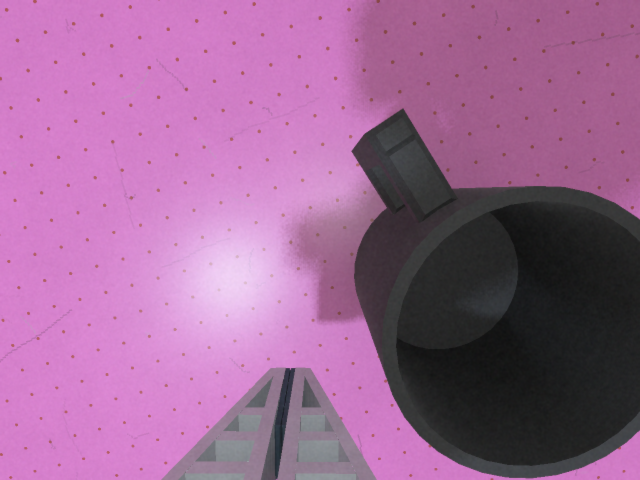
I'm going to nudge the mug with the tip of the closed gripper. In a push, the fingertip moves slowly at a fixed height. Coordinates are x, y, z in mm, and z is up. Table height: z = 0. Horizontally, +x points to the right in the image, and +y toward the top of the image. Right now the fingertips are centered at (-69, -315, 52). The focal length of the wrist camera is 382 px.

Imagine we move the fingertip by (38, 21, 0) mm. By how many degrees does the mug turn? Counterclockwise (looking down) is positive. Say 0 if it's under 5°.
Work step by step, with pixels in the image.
The push goes from (290, 388) to (414, 324).
In the image, it goes mostly right.
The center of mass is at (456, 278). Projected to the push's height, it's at (478, 292).
The push's line passes through the center of mass.
Pushing right, through the center of mass, slides it with almost no turn.
Answer: 0

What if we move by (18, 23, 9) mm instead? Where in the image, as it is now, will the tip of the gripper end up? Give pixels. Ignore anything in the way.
(352, 327)

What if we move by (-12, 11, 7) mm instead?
(247, 366)
